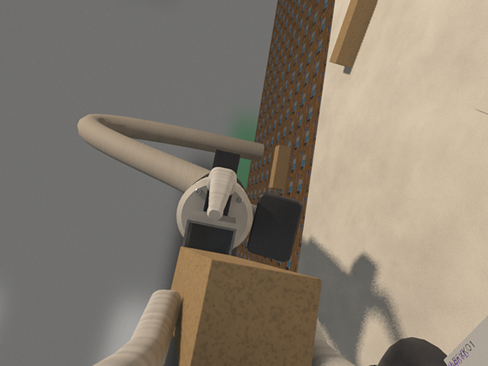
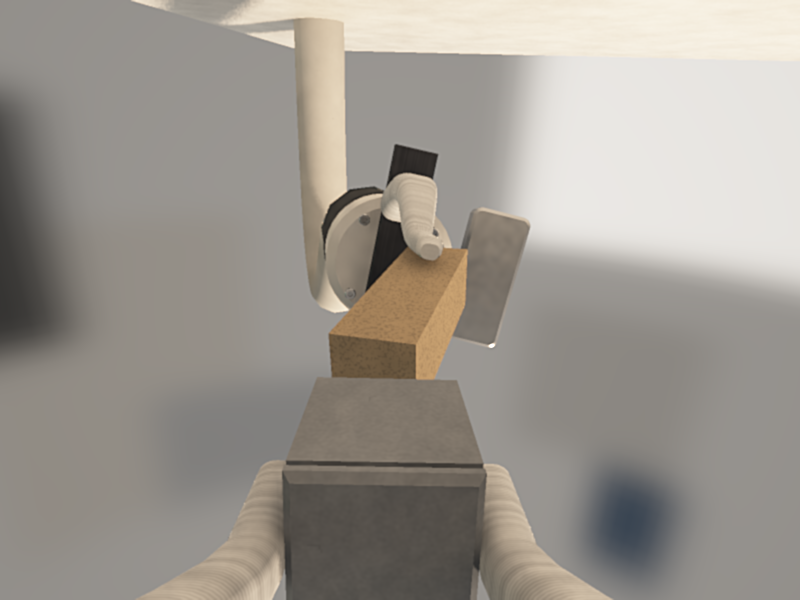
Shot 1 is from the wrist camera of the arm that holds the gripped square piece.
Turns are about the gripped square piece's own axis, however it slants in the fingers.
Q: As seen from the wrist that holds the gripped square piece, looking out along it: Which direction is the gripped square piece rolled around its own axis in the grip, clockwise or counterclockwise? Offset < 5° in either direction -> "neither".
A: Clockwise
